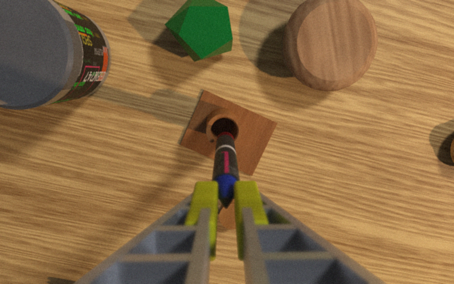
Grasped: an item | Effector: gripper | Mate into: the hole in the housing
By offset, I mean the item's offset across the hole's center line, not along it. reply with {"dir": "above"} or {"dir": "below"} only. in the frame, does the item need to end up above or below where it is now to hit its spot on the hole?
{"dir": "above"}
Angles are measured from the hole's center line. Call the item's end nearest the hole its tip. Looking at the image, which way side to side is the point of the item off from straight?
Right
